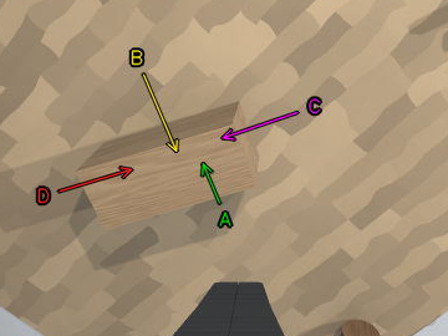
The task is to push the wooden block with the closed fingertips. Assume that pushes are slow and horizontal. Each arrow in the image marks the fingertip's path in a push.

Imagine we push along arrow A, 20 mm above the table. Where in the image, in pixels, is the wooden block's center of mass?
(174, 163)

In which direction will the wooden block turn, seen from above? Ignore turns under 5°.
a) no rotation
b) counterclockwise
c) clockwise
b
